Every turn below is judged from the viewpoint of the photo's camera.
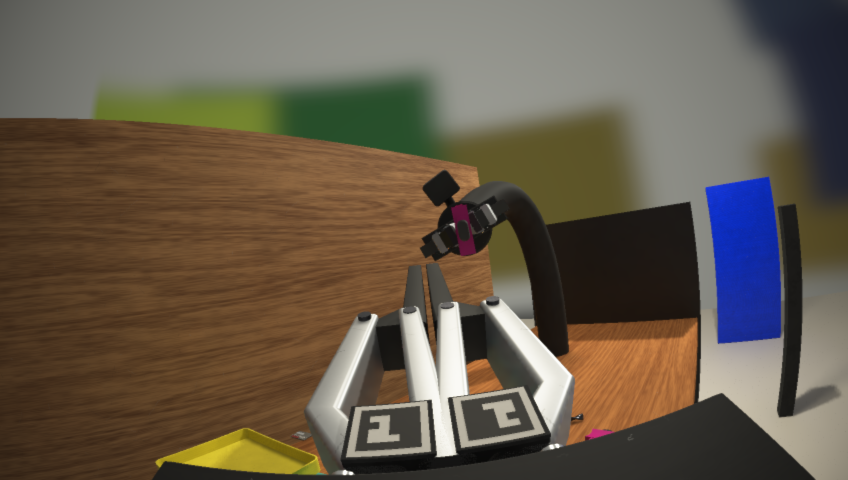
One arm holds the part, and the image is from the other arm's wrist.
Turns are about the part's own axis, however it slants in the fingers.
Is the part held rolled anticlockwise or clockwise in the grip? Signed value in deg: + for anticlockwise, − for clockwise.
-19
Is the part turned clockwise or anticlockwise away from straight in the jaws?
clockwise
